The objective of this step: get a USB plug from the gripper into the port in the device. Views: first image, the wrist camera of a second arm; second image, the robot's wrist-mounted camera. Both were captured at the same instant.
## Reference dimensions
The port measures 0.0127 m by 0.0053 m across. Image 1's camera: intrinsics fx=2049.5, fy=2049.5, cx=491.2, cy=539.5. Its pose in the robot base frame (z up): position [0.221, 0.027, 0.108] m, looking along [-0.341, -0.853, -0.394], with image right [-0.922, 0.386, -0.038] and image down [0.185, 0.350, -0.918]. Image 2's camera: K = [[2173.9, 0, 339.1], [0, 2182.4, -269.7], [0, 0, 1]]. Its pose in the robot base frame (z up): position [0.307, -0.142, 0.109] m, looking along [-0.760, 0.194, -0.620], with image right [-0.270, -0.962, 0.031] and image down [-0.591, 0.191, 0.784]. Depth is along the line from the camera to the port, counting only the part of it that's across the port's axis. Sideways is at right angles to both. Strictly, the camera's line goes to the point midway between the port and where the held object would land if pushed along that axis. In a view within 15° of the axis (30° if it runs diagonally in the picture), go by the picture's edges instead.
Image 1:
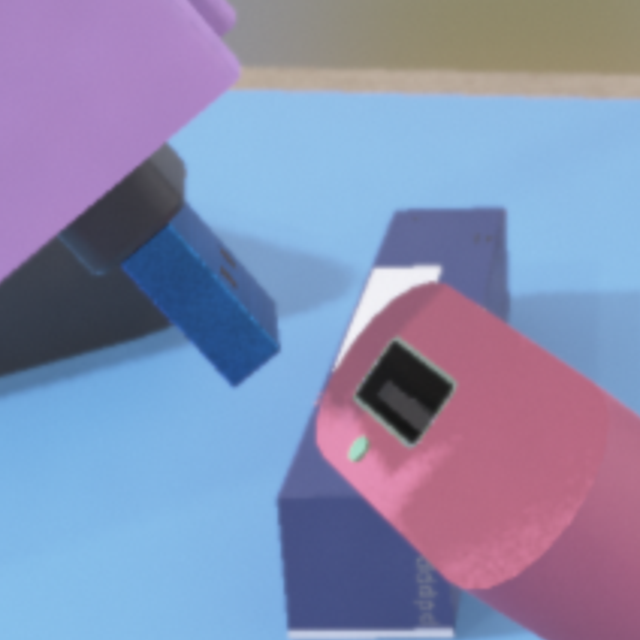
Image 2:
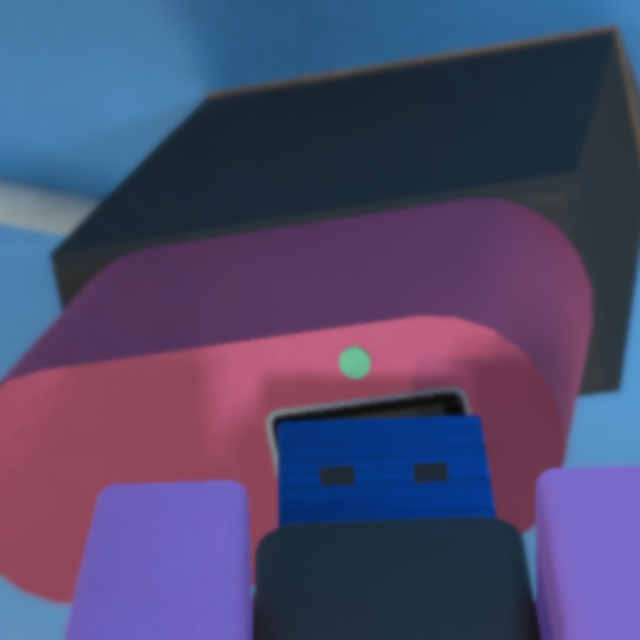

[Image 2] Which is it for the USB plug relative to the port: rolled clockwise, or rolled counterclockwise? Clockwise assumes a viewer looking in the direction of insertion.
clockwise

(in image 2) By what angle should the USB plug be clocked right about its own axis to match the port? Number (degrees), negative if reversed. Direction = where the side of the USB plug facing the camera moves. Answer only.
-11.3

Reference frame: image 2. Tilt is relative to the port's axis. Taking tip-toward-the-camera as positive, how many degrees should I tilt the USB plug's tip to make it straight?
-6.4 degrees

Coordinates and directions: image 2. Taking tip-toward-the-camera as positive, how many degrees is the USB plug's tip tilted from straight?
6.4 degrees

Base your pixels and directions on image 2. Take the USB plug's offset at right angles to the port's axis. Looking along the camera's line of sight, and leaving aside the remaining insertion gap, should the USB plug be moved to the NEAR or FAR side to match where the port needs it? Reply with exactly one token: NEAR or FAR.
FAR

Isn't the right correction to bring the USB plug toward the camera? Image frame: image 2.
No

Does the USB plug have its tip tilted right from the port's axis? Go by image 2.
no

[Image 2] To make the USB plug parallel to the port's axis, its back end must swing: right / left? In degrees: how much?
left, 15.2°
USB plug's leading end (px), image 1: (256, 345)
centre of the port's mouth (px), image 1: (403, 391)
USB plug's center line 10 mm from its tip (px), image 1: (163, 242)
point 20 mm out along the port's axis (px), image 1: (188, 243)
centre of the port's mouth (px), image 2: (372, 442)
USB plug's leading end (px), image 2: (380, 449)
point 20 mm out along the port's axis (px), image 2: (312, 586)
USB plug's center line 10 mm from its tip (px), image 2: (388, 557)
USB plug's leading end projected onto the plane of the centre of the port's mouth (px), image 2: (407, 384)
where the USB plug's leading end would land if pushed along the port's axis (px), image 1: (363, 417)

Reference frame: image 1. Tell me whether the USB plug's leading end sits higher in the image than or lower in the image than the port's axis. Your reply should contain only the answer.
lower

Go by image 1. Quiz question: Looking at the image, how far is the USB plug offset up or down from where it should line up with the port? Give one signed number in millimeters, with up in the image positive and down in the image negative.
-3 mm

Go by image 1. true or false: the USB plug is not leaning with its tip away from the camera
true

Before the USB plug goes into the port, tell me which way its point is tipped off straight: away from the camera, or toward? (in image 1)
Toward
